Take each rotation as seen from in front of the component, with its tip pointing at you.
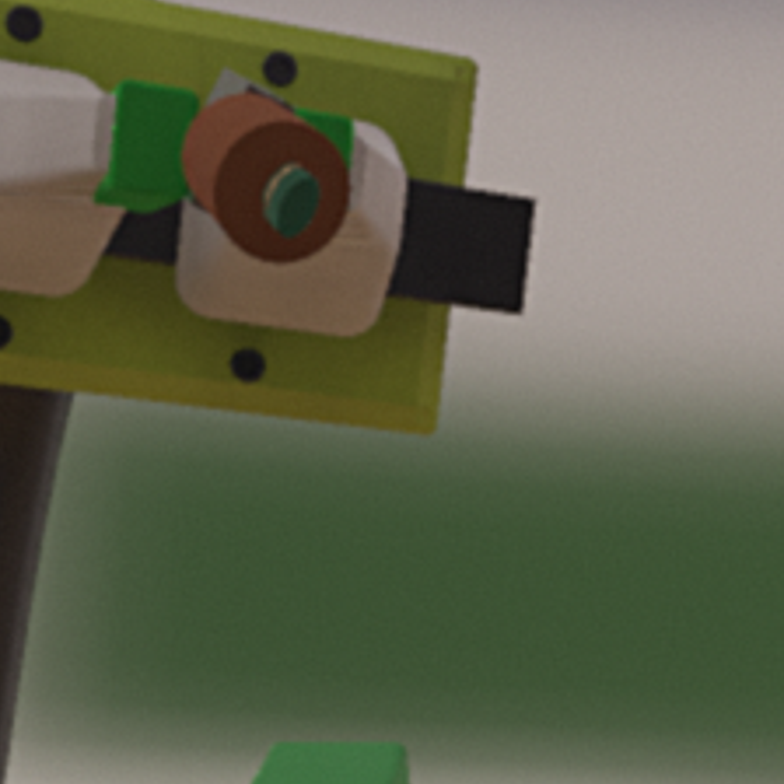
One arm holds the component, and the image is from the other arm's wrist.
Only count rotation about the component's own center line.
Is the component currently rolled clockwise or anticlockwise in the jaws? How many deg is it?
Clockwise, 18.5°

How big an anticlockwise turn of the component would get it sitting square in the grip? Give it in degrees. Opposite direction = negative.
18.5
